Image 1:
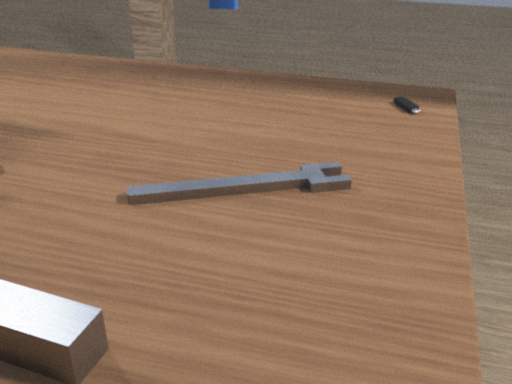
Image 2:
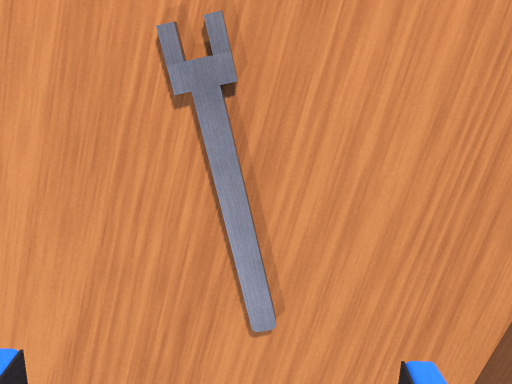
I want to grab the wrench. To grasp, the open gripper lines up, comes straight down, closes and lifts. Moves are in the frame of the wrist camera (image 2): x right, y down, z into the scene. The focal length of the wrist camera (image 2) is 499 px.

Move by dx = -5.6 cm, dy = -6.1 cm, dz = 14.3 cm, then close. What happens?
A finger hits the wrench on the way in.

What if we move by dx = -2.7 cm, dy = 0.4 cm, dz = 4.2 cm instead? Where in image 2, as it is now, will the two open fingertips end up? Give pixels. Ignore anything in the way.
(3, 343) and (282, 352)
